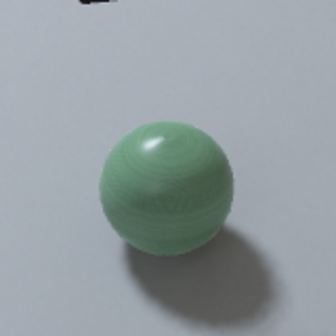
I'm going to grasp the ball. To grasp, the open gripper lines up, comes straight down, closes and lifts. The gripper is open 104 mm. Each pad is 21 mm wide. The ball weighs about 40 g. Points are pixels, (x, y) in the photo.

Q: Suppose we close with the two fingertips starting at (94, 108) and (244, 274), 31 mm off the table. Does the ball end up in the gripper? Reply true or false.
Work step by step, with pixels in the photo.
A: Way in: clear.
The fingers overlap it by 20 mm from their tips.
Width at the pads: 48 mm
Once gripped, the pads press on it about 10° from head-on.
Weight: about 40 g
Center of mass: (166, 187), 4 mm horizontally from the middle of where it's gripped
The pads can hold that.
Answer: true
